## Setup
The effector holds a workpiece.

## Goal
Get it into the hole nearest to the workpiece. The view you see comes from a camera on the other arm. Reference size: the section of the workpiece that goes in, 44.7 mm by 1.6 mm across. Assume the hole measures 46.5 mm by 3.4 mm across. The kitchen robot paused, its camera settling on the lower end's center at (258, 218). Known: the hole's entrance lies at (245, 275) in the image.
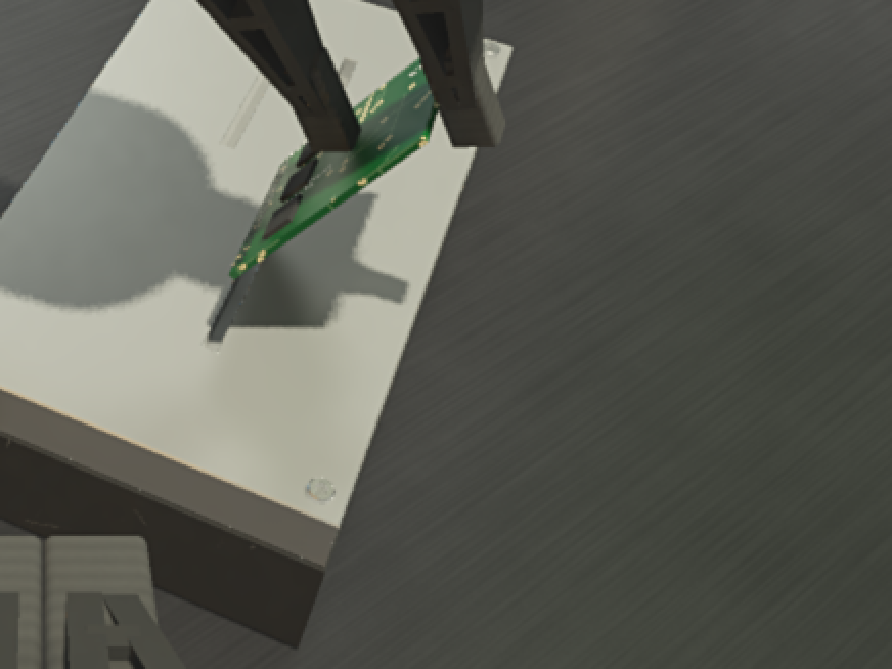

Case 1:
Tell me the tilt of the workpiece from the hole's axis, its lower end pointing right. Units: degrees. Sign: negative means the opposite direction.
-32.9
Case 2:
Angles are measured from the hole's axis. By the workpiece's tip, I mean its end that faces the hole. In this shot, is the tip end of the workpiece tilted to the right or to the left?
It's tilted to the left.
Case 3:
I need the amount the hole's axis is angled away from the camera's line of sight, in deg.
42.7°
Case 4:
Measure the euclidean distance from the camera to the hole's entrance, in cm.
32.2 cm
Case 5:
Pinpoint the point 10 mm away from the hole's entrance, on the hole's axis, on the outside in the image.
(252, 244)
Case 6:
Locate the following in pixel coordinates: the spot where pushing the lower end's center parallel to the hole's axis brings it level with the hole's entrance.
(248, 265)
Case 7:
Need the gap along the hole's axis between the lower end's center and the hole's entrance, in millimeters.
15.4 mm
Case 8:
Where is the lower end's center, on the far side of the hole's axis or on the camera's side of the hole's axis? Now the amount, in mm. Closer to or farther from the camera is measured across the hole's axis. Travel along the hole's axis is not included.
far side, 3.1 mm
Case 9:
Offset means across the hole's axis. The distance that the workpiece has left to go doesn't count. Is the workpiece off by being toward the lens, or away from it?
Away from the lens, 3.1 mm.
